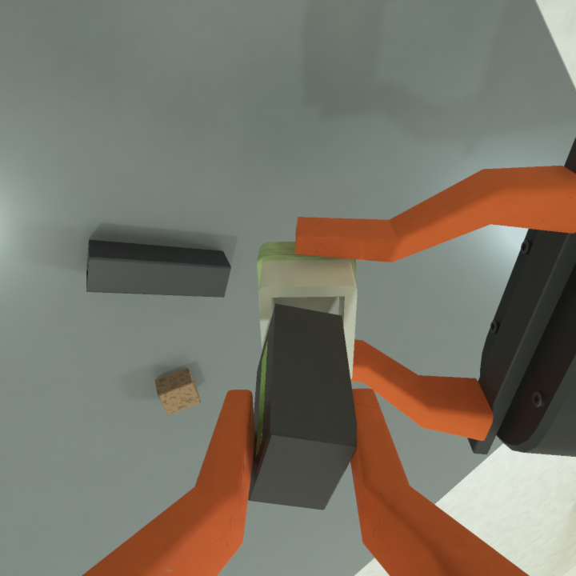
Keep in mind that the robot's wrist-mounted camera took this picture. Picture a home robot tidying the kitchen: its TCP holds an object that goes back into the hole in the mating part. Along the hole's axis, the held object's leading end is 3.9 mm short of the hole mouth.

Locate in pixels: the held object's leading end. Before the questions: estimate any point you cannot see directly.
[297, 342]
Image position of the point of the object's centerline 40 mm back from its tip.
[299, 473]
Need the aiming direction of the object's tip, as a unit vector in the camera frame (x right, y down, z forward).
[0.00, -0.59, 0.80]
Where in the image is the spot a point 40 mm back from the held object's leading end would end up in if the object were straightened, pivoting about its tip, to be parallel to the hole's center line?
[298, 462]
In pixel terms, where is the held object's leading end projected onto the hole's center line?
[308, 346]
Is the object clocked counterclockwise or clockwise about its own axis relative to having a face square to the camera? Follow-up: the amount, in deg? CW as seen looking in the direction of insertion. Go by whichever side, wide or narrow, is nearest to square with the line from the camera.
Clockwise, 14°
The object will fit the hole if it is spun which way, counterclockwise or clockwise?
counterclockwise
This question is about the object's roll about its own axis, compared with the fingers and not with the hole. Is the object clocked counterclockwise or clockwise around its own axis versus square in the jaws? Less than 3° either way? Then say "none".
Clockwise
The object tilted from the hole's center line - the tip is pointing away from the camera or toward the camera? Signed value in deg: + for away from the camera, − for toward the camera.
-5
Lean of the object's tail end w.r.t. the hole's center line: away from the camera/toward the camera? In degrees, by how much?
Away, 5°
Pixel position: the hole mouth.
[307, 337]
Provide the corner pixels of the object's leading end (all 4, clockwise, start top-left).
[276, 304], [339, 315], [315, 377], [259, 367]
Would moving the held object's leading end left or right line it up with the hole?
Right
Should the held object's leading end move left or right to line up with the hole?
Right
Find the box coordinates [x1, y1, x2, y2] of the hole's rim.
[270, 296, 344, 374]
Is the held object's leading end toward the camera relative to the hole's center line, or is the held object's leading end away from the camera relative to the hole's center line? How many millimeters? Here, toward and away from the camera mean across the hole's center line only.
Toward, 1.2 mm
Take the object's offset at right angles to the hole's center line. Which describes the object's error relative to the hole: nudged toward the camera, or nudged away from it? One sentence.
It's nudged toward the camera.
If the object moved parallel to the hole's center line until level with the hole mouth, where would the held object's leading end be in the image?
[297, 334]
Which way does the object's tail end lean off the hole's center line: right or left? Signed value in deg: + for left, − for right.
0
